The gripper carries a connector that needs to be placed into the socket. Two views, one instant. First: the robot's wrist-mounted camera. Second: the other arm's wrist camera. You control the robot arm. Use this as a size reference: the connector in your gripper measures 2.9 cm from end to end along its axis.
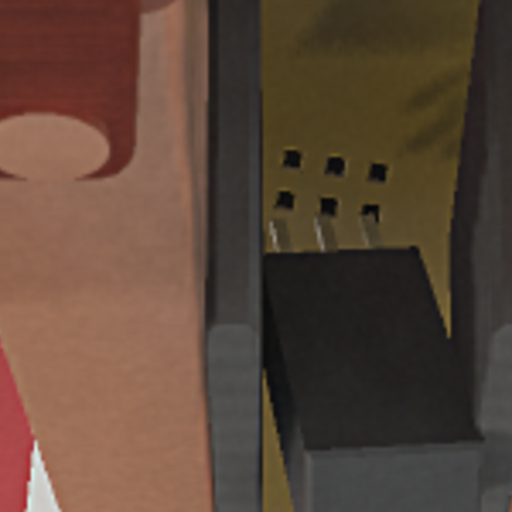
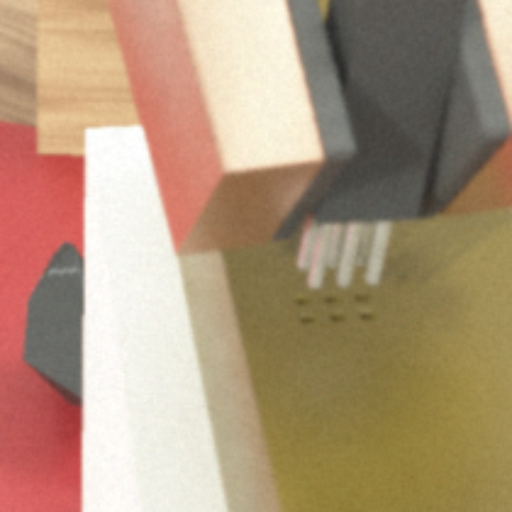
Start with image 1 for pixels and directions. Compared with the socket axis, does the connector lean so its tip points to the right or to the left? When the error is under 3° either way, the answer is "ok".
Left

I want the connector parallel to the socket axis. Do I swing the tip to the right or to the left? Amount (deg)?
6° right

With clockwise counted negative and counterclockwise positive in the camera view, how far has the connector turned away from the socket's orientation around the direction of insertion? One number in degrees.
+9°

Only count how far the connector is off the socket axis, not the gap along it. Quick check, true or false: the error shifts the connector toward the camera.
False

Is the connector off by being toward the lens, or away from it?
Away from the lens, 1.4 mm.

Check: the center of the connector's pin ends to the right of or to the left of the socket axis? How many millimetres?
0.7 mm left

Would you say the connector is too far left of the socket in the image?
Yes
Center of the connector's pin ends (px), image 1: (322, 243)
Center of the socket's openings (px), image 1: (332, 186)
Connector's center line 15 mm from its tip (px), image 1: (357, 368)
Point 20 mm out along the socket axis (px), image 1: (337, 342)
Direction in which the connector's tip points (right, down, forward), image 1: [-0.11, -0.60, 0.79]
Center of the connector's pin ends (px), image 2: (337, 274)
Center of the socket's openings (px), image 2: (334, 307)
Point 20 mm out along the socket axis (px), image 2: (351, 101)
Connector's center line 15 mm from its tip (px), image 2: (371, 117)
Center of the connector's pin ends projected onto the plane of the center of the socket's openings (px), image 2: (333, 318)
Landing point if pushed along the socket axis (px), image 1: (321, 210)
